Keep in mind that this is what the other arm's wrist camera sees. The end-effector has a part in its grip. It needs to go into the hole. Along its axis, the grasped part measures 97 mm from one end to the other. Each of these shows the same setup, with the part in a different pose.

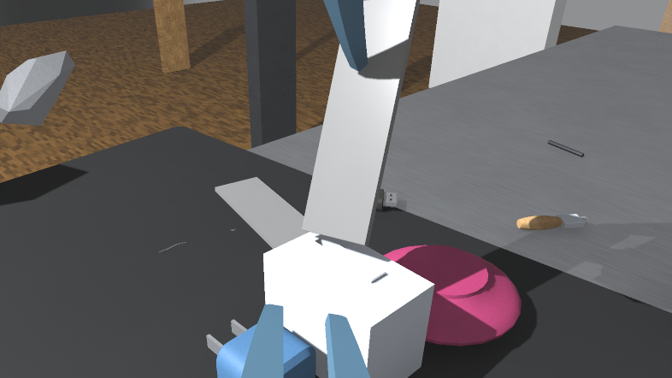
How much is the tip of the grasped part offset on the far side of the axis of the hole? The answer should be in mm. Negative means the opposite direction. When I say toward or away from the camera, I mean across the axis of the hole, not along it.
5
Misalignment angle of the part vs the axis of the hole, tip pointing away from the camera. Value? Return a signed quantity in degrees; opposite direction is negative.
-29
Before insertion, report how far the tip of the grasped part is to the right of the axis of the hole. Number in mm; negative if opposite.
-5
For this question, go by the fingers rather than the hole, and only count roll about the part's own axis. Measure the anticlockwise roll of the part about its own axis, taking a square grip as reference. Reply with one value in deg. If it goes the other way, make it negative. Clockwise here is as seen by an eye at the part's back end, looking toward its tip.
26

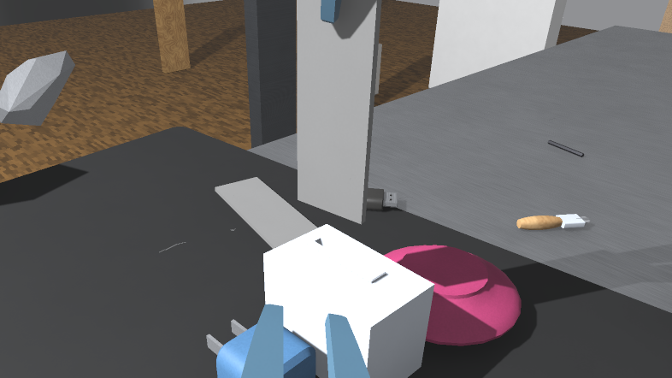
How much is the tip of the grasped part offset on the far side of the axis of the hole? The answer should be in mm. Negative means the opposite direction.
8
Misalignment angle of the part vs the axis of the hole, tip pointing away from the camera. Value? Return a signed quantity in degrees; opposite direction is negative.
0
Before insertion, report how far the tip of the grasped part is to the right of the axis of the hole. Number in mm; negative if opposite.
-7

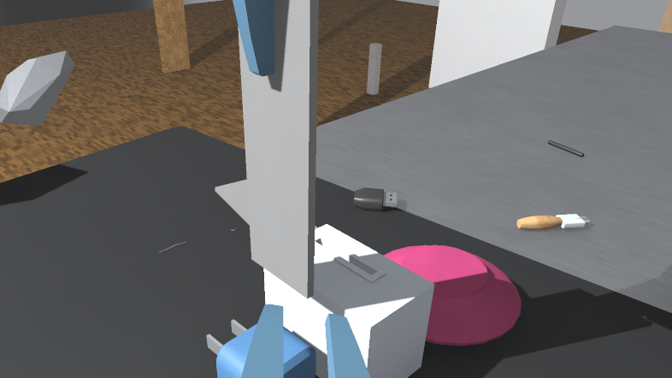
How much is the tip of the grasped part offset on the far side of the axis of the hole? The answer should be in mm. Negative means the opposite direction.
-23
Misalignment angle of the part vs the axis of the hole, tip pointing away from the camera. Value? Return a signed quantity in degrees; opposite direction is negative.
0
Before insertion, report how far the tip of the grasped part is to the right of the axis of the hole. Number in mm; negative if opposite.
-24
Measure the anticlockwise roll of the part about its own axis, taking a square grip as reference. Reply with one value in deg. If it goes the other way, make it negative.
0

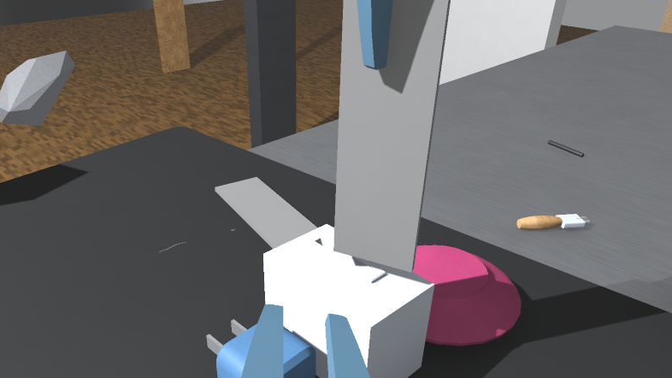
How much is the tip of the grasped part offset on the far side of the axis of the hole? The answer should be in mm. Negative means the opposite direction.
-10
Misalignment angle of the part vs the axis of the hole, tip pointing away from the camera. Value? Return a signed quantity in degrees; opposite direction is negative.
0
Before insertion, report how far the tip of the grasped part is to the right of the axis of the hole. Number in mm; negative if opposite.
11
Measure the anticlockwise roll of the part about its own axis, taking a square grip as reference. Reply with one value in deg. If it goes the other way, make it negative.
21

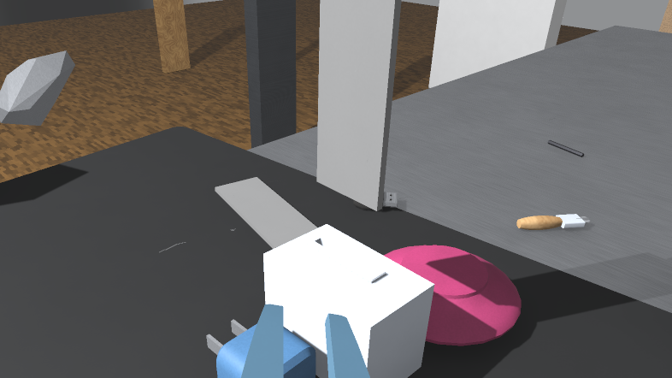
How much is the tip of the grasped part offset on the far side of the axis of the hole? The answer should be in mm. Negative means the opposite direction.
0
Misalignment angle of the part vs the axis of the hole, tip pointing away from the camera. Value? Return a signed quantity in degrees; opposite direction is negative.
0
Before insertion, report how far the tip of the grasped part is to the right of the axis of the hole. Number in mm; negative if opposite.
0

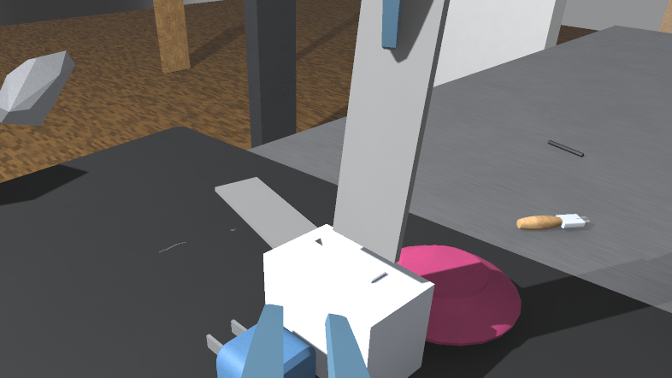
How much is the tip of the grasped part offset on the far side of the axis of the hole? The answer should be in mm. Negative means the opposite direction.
-6
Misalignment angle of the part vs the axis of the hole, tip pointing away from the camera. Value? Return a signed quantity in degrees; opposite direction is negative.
-5
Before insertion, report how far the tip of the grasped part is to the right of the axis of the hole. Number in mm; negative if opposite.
7
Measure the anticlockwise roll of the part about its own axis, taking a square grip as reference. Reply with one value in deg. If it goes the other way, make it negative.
-29

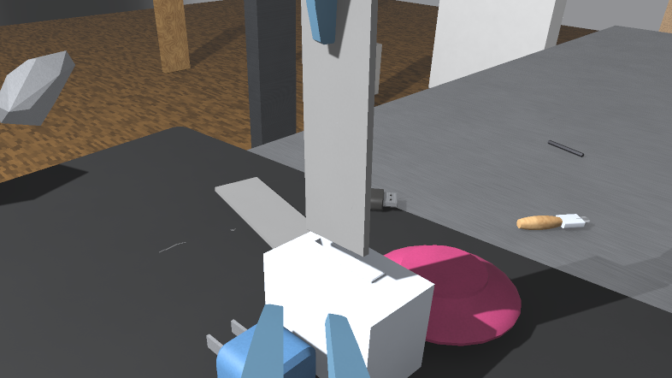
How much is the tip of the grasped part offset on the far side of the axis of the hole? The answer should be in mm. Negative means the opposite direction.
-6
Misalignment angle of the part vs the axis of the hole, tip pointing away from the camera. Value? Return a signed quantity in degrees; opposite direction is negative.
-5
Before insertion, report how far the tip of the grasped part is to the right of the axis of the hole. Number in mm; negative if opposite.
-4
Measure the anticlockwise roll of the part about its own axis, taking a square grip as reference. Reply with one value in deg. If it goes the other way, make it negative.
8

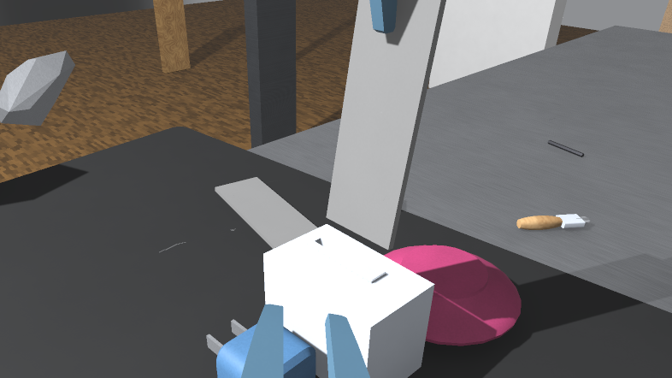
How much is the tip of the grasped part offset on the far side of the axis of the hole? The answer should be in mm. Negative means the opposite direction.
-5
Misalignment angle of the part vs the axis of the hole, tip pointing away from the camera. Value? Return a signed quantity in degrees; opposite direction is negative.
-7
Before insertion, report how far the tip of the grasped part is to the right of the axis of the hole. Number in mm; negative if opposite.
5
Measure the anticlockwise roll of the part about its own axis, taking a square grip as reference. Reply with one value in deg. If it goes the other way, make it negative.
0
